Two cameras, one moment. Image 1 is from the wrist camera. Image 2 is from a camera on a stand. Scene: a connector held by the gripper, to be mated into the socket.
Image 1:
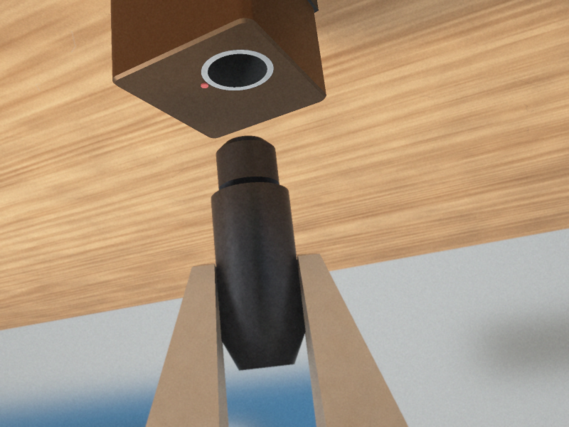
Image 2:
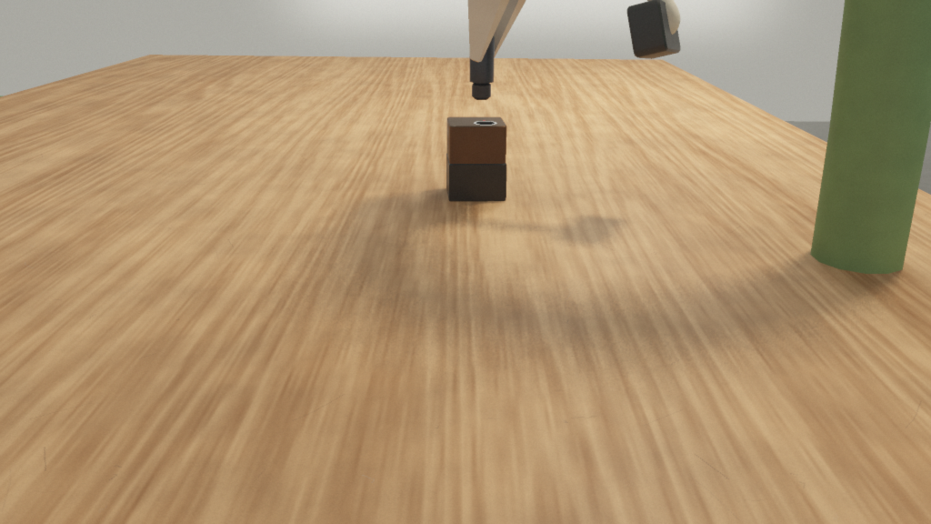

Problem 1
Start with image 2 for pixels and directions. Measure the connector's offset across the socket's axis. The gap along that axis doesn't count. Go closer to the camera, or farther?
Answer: Closer.
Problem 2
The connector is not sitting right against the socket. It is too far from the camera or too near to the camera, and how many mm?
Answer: Too far from the camera, by 2 mm.
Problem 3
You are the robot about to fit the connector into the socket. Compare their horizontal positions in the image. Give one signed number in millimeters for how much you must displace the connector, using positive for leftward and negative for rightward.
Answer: -4 mm
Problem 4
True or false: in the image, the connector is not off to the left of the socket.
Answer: False
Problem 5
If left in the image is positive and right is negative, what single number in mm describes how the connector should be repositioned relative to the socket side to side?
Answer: -4 mm
